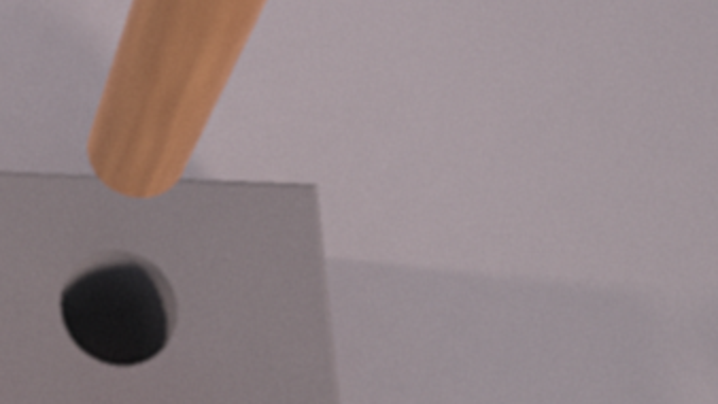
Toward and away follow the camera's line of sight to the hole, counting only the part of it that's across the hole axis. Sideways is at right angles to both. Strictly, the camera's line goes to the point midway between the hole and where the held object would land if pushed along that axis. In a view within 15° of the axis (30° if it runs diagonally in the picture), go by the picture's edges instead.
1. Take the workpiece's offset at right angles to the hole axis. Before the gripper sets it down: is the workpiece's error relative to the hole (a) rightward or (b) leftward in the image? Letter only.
b

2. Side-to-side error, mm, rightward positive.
-4.6 mm

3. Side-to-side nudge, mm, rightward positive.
4.6 mm

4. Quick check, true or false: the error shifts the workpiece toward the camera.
False

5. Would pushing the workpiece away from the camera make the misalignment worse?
Yes

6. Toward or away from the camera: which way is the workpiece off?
Away from the camera
